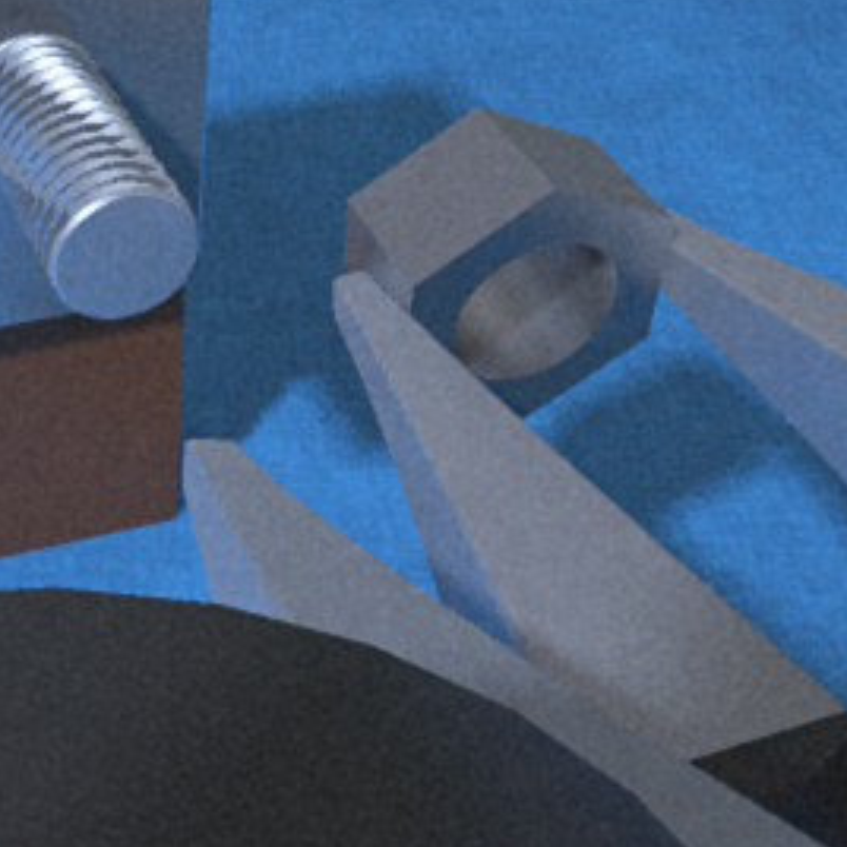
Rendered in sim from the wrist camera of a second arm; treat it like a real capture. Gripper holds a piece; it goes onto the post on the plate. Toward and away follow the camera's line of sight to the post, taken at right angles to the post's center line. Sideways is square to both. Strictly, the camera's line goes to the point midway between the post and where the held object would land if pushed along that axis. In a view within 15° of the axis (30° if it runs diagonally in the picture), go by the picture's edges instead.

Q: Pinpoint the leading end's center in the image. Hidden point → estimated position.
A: (463, 226)
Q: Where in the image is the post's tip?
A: (127, 258)
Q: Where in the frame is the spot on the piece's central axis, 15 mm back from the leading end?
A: (526, 302)
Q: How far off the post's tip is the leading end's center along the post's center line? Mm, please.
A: 5.0 mm
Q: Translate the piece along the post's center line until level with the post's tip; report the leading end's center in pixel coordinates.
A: (443, 204)
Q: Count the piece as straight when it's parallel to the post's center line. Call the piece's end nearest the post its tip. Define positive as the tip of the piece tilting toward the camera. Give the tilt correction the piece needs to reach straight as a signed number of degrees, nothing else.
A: -3
